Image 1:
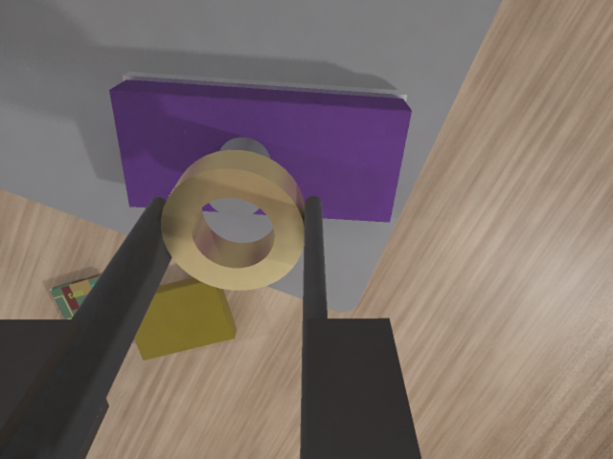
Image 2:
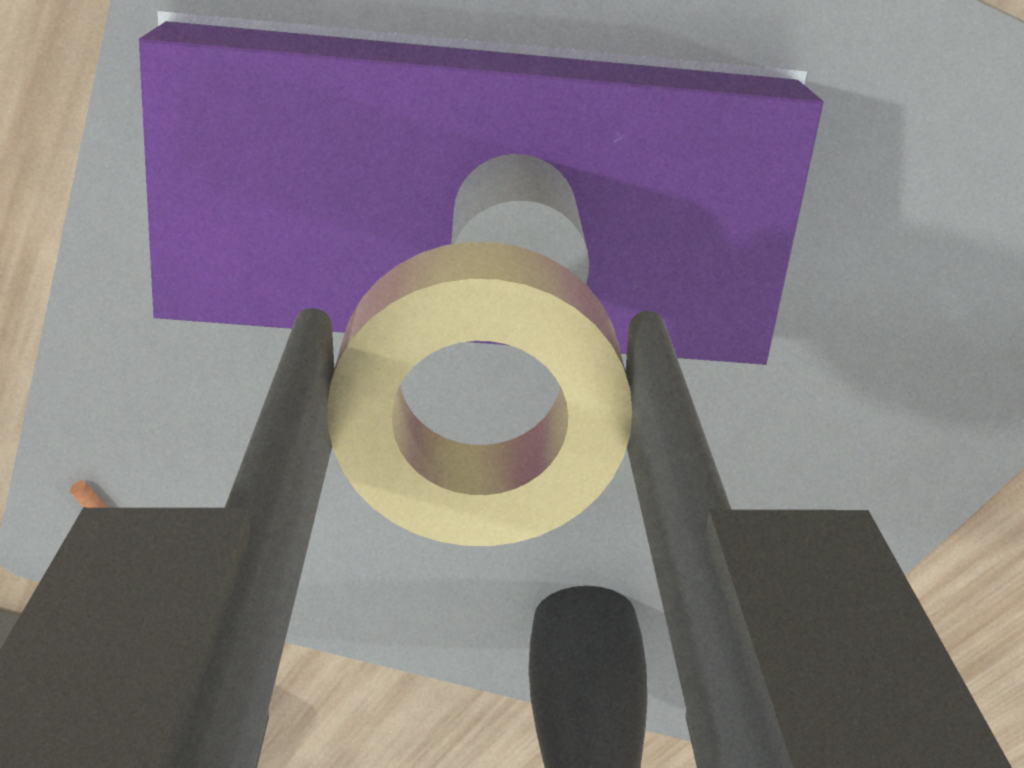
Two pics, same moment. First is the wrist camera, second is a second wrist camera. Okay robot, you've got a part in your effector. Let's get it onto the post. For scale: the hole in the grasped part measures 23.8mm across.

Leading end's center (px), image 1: (240, 211)
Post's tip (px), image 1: (234, 191)
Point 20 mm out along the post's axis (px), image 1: (225, 217)
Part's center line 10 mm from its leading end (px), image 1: (235, 227)
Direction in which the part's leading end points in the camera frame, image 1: [0.01, -0.52, 0.85]
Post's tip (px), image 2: (519, 267)
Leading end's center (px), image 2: (480, 374)
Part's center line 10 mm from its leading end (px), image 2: (480, 406)
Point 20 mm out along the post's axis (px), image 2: (523, 316)
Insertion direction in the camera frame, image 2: [-0.02, -0.45, 0.89]
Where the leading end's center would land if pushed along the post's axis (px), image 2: (480, 302)
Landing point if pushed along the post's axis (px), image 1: (250, 175)

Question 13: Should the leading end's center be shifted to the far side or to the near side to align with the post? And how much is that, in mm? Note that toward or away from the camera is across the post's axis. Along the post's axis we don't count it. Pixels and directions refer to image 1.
8.1 mm to the far side

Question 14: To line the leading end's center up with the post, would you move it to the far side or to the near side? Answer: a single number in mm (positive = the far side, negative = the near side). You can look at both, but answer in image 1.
+8.1

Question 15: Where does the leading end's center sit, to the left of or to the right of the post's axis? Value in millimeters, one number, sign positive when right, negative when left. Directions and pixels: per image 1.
+3.7

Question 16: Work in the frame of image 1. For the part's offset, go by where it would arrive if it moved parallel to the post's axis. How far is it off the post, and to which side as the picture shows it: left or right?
3.7 mm to the right
